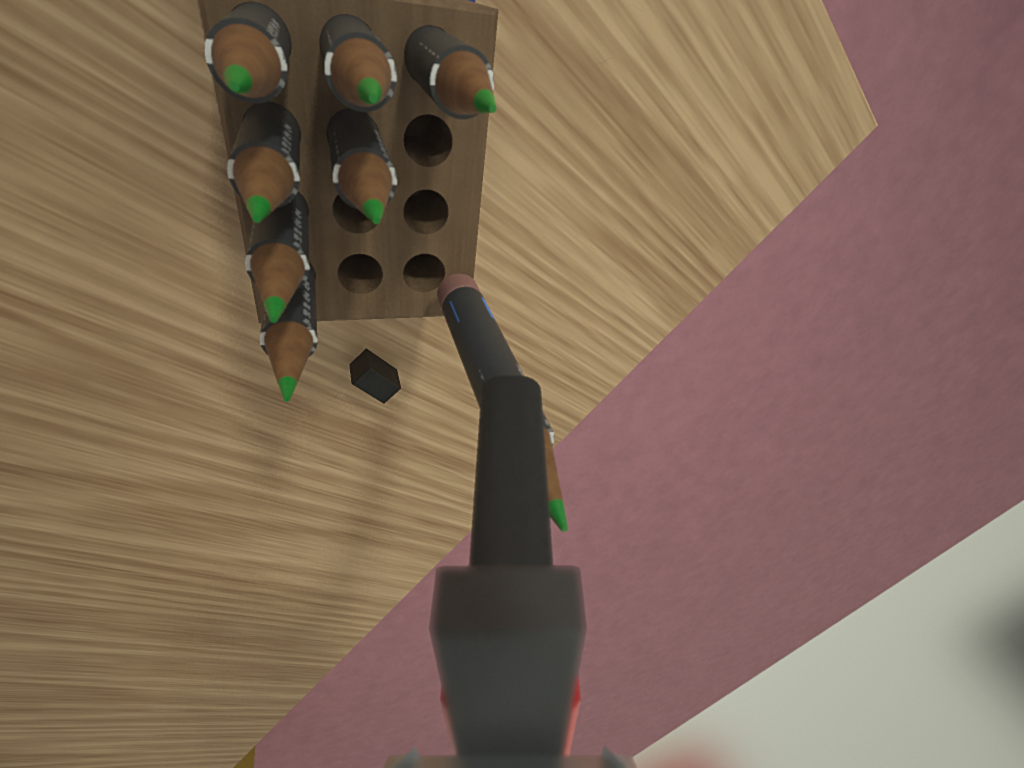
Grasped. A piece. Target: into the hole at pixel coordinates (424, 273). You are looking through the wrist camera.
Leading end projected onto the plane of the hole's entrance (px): [451, 278]
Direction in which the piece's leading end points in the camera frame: [-0.29, -0.61, 0.74]
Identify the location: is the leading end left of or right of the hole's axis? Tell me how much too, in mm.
Right, 9 mm
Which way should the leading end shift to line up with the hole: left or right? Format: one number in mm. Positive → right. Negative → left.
-9
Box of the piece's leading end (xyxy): [439, 275, 474, 307]
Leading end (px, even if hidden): [457, 291]
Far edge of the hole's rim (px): [431, 290]
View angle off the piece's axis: 30.7 deg
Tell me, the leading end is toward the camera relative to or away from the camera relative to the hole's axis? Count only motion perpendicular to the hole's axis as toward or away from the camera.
Away
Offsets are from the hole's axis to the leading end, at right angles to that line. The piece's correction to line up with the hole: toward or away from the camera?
Toward
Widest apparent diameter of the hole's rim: 42 px
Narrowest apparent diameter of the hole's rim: 38 px
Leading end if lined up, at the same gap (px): [429, 286]
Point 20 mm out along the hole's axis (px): [433, 298]
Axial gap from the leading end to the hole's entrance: 11 mm
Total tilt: 0.0 deg
